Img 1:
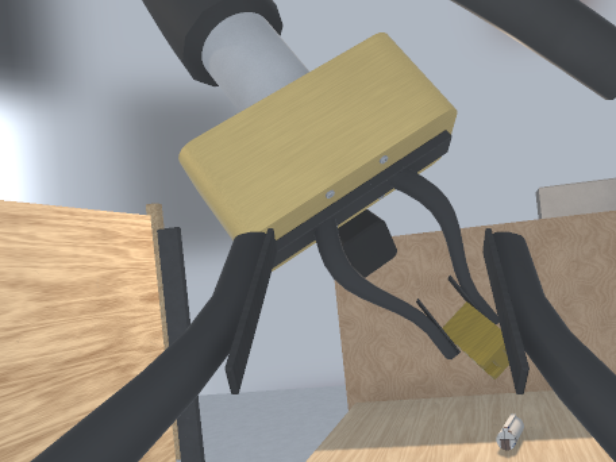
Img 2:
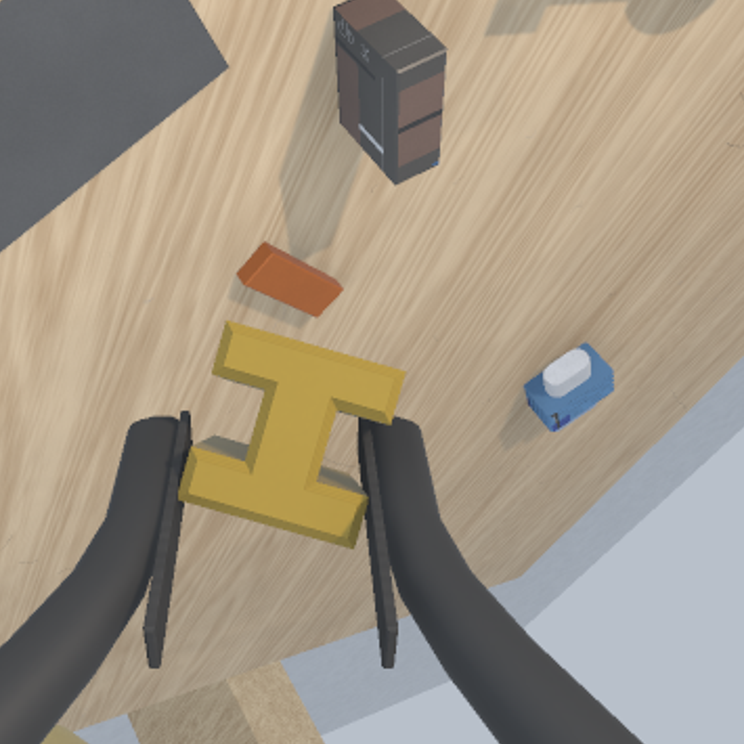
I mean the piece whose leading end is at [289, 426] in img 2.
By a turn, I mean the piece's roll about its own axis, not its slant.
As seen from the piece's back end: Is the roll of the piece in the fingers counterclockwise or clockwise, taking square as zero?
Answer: Clockwise
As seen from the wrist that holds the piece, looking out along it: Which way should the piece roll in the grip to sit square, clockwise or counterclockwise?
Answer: Counterclockwise
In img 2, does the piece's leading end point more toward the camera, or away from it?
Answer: Away
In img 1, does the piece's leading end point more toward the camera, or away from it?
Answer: Toward
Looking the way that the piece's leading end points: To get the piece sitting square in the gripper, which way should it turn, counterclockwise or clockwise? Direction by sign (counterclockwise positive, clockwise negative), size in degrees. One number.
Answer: 16
